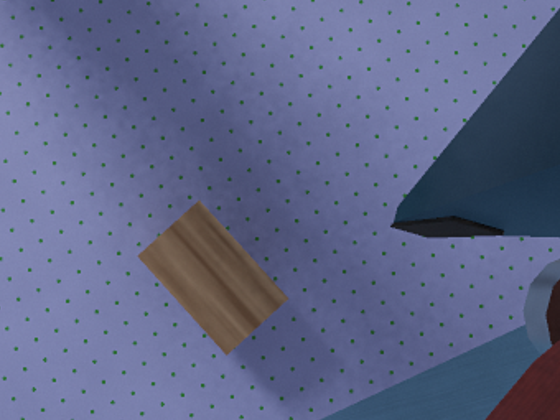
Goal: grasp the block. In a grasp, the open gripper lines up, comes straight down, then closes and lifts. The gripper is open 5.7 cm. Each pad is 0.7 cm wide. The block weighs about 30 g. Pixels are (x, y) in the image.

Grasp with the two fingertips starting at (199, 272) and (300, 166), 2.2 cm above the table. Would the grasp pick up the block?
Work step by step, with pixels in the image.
Way in: a finger hits the block at (191, 269).
Answer: No.
